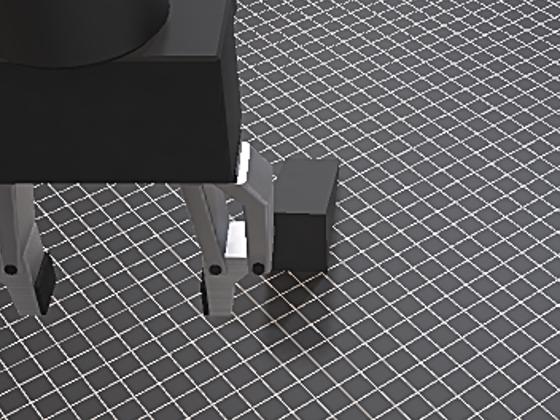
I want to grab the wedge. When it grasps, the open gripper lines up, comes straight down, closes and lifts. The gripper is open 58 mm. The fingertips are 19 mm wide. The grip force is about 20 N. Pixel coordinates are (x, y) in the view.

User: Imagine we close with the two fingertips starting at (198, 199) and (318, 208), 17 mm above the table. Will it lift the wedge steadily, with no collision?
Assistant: No.
